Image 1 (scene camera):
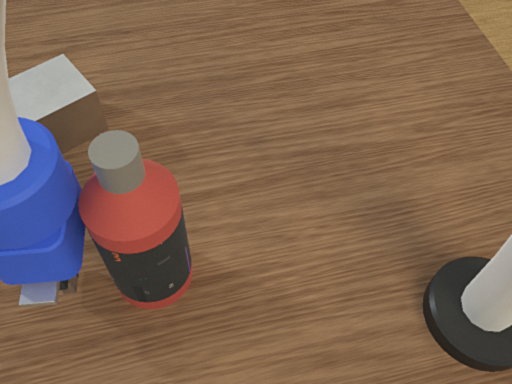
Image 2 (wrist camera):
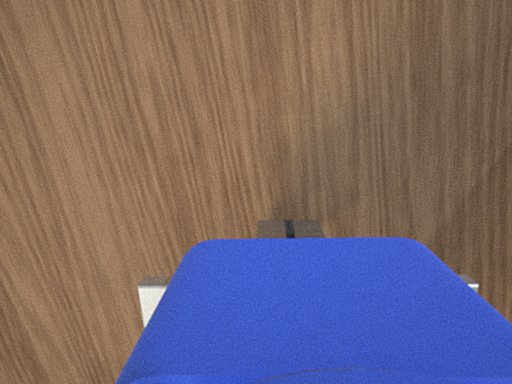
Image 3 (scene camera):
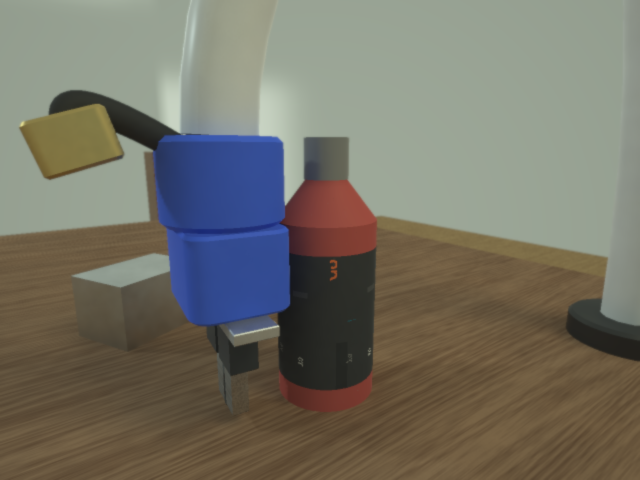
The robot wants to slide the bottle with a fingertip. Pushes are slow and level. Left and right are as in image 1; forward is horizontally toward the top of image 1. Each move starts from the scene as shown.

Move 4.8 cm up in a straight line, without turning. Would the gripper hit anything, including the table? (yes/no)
no

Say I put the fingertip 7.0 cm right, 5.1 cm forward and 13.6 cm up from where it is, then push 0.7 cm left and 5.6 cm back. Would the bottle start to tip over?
Yes
